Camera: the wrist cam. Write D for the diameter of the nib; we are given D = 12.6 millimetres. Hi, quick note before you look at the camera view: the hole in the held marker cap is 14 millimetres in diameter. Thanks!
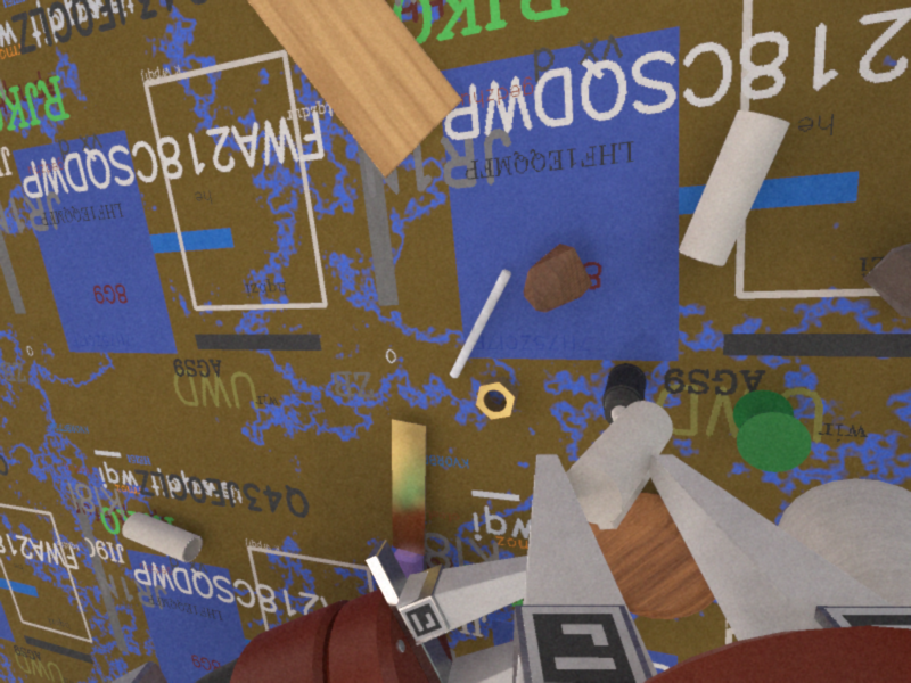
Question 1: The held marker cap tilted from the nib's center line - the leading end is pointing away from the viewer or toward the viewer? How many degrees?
1° toward

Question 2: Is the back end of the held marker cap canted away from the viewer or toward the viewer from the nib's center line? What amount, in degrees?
1° away

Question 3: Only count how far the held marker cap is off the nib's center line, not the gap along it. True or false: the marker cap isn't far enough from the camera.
True

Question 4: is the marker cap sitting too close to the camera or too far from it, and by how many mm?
too close to the camera, 5.8 mm

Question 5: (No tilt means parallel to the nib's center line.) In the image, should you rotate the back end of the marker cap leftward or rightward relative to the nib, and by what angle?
Rightward, 14°

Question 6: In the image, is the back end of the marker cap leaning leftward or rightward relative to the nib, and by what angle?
Leftward, 14°
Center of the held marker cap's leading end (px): [646, 424]
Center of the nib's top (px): [619, 421]
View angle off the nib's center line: 25°
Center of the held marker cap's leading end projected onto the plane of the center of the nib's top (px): [648, 410]
